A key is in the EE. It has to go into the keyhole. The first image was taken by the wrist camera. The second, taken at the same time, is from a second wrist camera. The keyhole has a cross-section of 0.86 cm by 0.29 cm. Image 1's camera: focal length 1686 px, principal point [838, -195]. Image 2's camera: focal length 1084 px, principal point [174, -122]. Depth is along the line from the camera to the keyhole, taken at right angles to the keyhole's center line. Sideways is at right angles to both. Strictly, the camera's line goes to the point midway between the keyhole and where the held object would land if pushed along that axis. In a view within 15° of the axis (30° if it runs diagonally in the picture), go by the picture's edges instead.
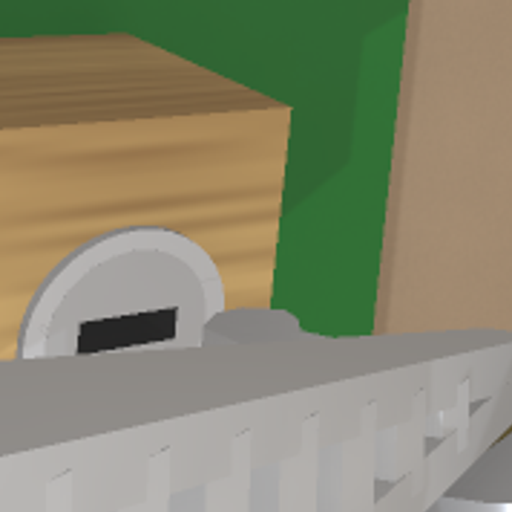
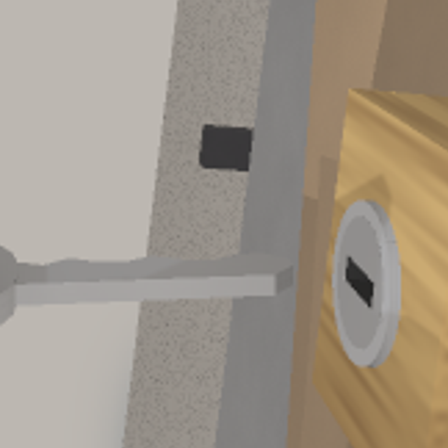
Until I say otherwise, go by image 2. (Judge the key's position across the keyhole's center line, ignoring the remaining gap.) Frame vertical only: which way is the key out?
Toward the top
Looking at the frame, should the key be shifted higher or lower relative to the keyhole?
Lower
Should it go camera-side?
Yes.
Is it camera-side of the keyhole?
No.
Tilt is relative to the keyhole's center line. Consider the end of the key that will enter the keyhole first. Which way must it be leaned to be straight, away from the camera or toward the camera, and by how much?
Away from the camera, 2°
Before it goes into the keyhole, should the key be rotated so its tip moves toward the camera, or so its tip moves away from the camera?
It should be rotated so its tip moves away from the camera.
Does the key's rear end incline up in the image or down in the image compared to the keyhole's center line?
Down
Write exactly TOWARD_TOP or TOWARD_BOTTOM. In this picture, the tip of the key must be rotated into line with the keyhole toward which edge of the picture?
TOWARD_BOTTOM
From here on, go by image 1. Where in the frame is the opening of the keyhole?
[127, 330]
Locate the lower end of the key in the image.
[229, 323]
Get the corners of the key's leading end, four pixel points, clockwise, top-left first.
[216, 312], [243, 307], [242, 334], [216, 339]
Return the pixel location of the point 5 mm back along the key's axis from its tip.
[258, 336]
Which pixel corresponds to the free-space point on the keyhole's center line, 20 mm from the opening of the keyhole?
[239, 411]
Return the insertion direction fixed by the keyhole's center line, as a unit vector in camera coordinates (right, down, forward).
[-0.72, -0.10, 0.68]
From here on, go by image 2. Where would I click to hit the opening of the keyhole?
[359, 281]
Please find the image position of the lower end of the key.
[290, 271]
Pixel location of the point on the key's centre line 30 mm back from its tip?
[32, 281]
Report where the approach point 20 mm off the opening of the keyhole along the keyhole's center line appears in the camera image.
[186, 271]
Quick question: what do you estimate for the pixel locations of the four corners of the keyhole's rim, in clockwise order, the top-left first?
[348, 254], [374, 283], [371, 310], [344, 279]
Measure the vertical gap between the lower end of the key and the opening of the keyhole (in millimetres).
6.1 mm
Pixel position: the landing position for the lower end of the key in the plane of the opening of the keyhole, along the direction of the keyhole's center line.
[339, 274]
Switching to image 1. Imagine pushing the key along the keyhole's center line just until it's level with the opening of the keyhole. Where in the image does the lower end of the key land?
[197, 302]
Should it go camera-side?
Yes.
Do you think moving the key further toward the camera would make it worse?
No
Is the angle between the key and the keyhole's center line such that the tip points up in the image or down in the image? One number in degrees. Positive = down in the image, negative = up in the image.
5
